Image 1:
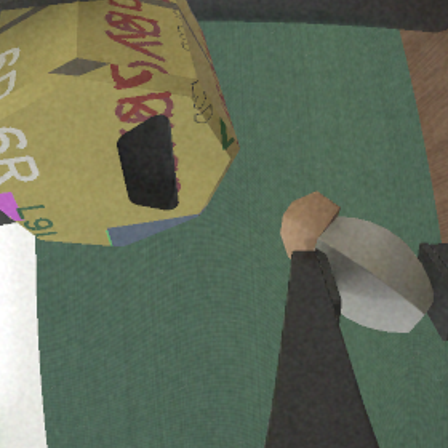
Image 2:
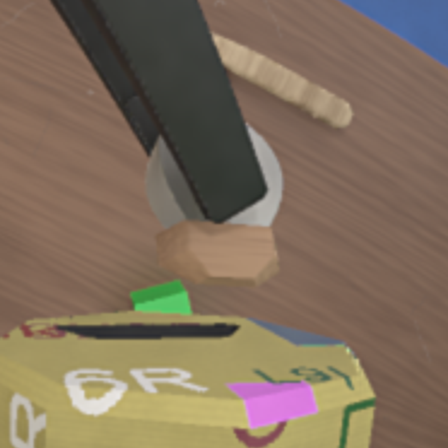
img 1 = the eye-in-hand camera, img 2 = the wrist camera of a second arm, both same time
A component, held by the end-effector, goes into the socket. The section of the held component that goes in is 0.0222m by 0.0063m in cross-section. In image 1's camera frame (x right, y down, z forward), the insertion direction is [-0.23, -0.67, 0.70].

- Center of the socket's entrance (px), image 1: [148, 169]
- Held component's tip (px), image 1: [286, 219]
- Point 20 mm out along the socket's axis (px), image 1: [165, 272]
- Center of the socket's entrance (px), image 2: [155, 331]
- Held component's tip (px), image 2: [229, 281]
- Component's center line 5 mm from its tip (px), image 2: [225, 254]
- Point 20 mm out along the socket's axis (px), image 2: [159, 170]
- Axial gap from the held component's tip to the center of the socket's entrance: 3 mm
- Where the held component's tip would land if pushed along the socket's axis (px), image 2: [228, 297]
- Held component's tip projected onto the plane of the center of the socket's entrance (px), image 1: [282, 210]

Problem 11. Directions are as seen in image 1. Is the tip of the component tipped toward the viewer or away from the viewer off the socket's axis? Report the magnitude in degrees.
8.3° toward

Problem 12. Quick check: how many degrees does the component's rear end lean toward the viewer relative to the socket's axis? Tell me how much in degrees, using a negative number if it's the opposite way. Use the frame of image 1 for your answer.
-8.3

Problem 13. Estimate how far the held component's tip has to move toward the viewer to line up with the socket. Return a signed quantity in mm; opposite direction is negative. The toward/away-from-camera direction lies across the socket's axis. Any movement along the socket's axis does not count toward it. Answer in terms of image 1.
23

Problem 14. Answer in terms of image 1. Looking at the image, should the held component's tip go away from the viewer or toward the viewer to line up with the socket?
Toward

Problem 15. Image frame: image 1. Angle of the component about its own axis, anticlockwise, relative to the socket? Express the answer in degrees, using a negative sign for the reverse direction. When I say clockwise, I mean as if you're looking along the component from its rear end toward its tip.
2.9

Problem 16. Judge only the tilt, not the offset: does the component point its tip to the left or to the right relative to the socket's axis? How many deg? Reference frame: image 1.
33.8° left

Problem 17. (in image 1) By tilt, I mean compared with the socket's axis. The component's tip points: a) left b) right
a

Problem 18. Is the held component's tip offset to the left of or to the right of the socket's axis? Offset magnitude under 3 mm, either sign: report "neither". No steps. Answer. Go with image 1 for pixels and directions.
Right
